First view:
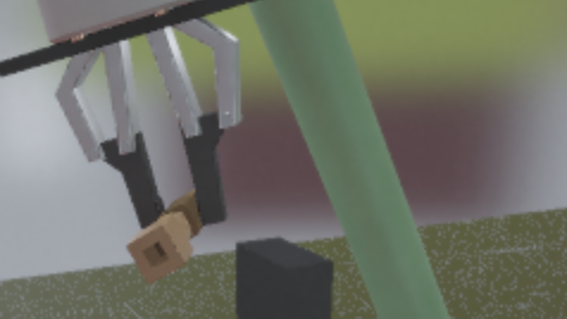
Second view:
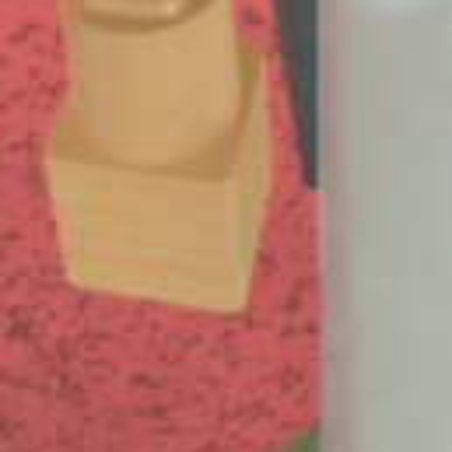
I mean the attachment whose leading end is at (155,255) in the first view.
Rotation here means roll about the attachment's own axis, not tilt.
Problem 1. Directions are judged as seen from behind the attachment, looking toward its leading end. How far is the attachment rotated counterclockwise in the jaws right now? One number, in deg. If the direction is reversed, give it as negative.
-16.4
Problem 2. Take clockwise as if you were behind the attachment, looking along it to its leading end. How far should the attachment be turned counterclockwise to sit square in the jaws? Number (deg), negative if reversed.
16.4
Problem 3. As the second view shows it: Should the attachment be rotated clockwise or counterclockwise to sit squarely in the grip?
Counterclockwise
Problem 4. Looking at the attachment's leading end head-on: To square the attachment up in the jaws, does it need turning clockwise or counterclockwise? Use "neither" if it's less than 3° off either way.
Clockwise
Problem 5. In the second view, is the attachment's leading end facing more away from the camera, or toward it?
Away
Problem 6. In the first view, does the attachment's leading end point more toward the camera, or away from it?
Toward
